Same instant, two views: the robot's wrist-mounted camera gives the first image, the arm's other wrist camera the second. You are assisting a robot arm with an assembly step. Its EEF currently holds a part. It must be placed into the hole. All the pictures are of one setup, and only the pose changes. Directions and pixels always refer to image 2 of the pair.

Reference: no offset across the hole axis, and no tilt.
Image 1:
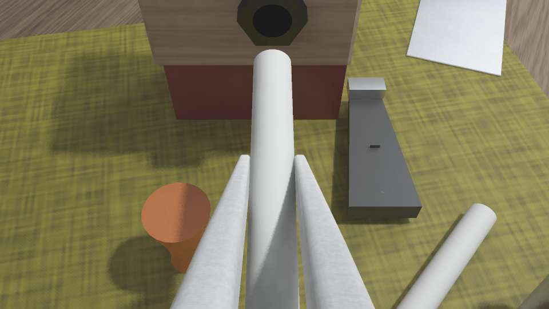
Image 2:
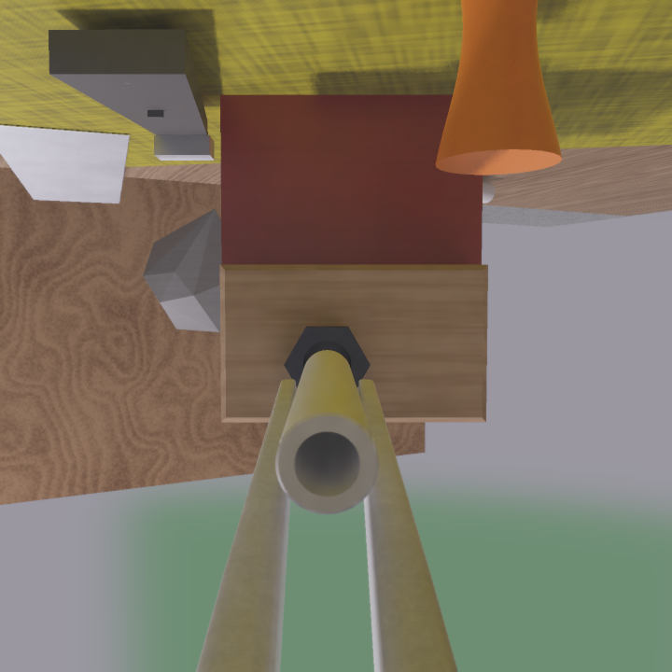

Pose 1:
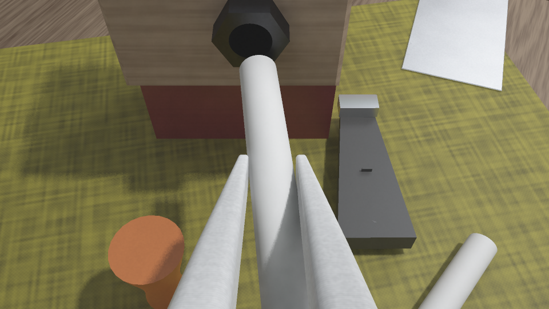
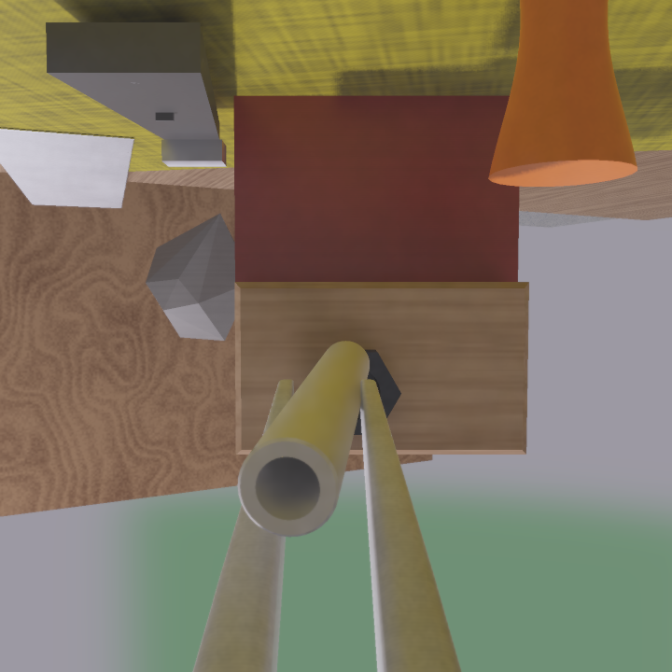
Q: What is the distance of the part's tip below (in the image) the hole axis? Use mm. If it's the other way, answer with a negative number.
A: -8
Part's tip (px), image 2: (345, 364)
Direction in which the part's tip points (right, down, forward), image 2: [0.10, -0.11, 0.99]

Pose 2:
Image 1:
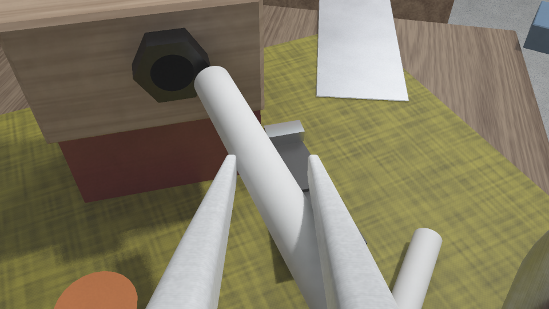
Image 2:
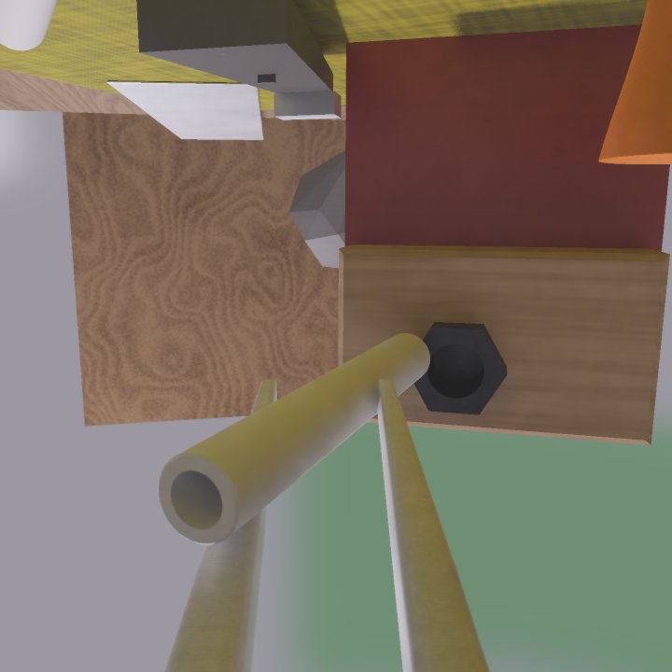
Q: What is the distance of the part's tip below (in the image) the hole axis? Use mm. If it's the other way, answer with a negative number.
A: -3
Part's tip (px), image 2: (406, 357)
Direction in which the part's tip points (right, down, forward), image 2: [0.40, -0.16, 0.90]

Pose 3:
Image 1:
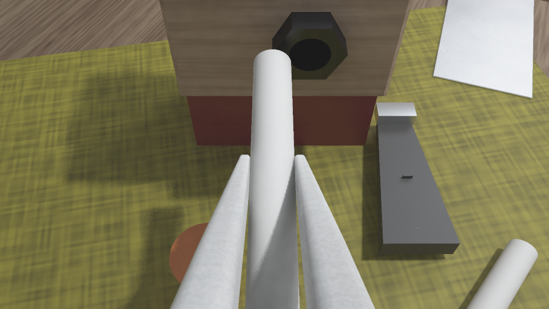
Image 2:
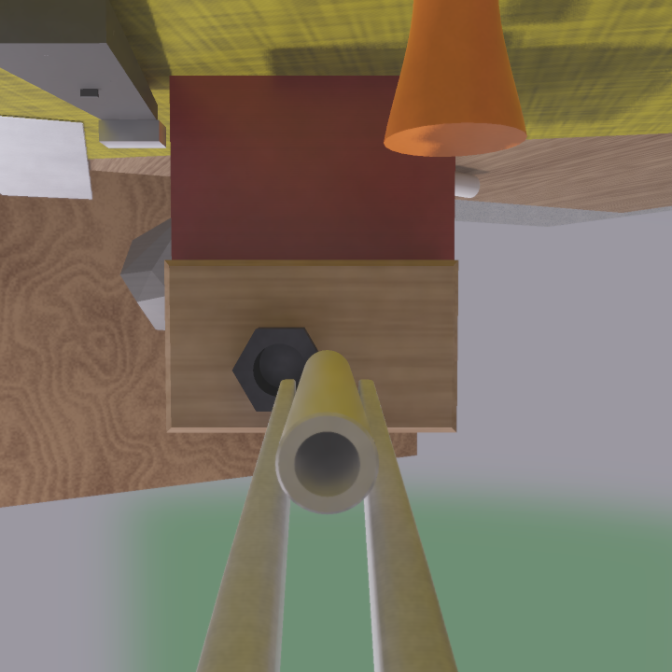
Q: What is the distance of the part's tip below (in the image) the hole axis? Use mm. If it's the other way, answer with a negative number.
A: 0
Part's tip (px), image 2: (327, 373)
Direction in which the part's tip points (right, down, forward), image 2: [0.00, -0.05, 1.00]

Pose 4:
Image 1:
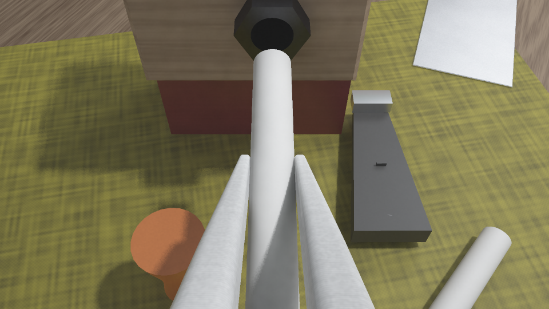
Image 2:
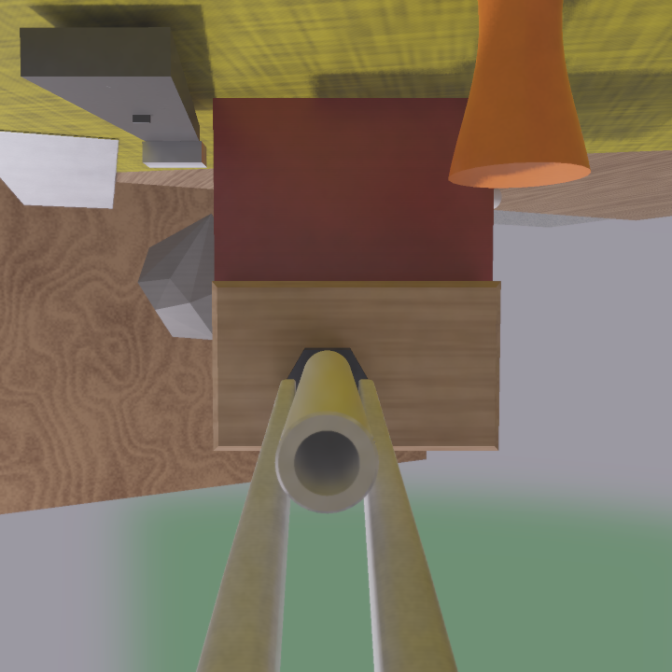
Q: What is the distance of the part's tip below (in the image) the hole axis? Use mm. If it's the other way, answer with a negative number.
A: -5
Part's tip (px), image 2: (327, 374)
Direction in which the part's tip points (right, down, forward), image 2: [0.00, -0.05, 1.00]
